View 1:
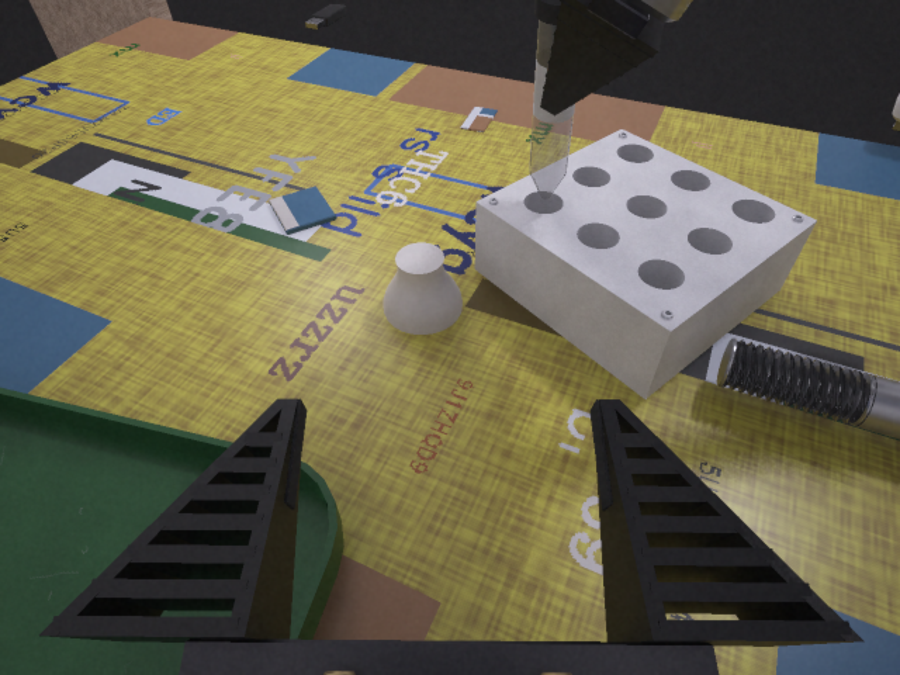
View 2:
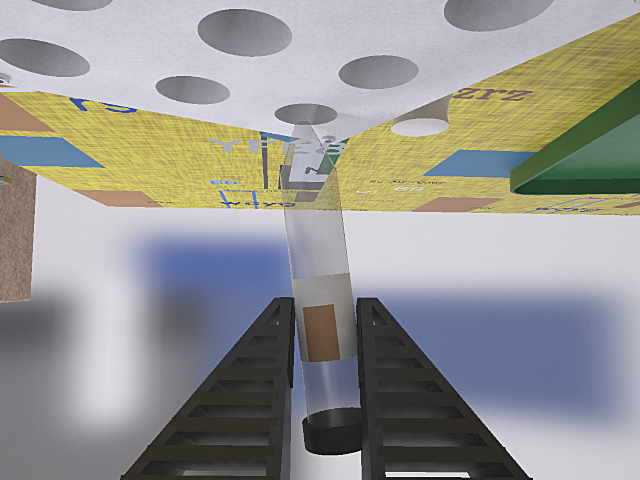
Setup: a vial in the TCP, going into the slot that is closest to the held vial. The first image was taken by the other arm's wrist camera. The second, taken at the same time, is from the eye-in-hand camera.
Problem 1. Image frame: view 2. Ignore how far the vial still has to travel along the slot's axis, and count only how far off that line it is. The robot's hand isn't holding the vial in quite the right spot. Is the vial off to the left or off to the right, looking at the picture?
It's off to the left.
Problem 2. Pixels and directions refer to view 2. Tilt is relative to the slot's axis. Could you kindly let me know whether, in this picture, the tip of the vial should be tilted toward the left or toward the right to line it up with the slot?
The tip should be tilted toward the right.
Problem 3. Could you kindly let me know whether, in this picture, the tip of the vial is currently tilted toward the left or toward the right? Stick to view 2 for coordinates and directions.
The tip is tilted toward the left.
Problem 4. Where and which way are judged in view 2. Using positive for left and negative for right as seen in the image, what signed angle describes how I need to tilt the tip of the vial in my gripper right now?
-7°
